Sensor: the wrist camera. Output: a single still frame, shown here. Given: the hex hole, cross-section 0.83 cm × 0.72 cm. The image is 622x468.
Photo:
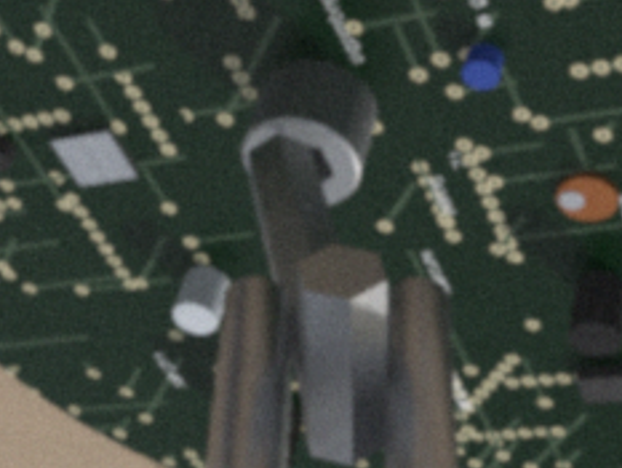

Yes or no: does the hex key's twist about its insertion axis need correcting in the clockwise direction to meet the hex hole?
No

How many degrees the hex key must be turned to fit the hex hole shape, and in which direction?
21° counterclockwise

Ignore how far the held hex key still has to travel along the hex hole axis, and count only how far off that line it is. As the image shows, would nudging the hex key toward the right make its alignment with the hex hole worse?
No

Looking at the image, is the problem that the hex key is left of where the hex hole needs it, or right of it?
It's left of it.

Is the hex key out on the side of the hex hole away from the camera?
No

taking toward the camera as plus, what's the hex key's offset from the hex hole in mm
+3.3 mm

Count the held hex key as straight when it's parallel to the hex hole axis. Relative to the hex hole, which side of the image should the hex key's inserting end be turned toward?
Right

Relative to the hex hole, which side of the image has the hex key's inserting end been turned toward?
Left

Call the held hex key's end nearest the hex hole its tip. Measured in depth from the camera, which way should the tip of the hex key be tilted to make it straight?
Toward the camera

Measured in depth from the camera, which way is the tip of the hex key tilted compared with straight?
Away from the camera

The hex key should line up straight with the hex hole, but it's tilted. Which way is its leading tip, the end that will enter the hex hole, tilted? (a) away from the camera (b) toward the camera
a
